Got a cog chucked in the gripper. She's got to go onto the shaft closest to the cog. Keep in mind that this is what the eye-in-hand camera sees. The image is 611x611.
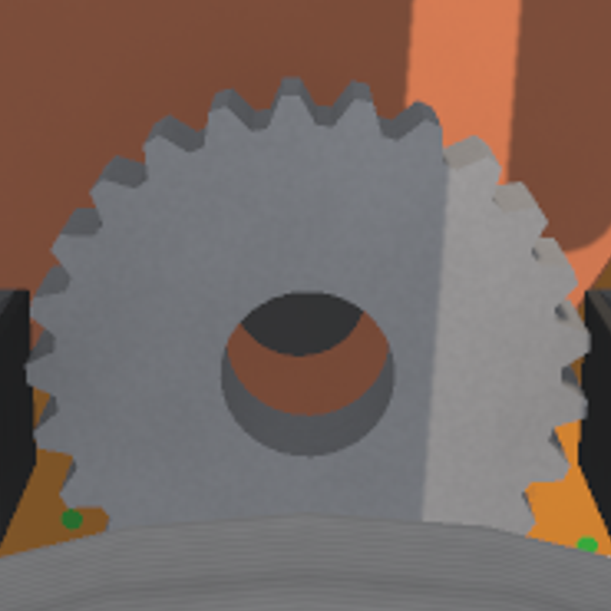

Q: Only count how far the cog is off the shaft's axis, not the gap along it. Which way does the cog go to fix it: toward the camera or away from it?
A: Toward the camera, 3 mm.
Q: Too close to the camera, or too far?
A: Too far.
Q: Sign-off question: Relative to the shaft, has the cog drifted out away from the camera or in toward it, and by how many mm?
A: Out away from the camera, 3 mm
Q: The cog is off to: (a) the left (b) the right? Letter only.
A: b
